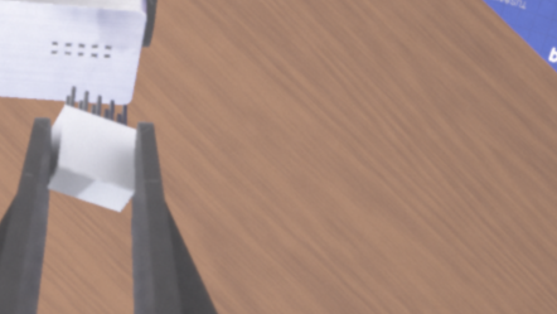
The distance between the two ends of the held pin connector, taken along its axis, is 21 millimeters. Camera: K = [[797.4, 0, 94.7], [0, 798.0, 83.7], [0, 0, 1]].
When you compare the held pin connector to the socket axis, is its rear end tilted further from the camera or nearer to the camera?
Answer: Nearer

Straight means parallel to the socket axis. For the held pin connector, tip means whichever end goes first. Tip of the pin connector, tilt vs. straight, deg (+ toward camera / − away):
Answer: -10°

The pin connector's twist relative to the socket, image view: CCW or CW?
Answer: CW

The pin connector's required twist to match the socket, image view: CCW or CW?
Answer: CCW

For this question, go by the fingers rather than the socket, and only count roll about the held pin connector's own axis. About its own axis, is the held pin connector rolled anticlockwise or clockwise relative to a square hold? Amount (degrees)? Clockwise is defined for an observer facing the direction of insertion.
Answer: 22 degrees clockwise

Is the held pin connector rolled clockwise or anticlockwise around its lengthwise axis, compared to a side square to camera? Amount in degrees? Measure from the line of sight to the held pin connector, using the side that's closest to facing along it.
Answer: 21 degrees clockwise

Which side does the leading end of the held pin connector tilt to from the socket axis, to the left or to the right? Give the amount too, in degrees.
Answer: 1 degree right

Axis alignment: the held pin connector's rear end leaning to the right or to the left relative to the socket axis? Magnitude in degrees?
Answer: 1 degree left
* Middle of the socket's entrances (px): (81, 50)
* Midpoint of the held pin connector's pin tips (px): (96, 101)
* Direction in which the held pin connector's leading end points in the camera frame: [0.05, -0.66, 0.75]
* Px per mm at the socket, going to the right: 5.2
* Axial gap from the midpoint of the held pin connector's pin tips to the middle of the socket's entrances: 11.7 mm
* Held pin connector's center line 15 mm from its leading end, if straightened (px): (93, 171)
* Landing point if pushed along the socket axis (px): (98, 52)
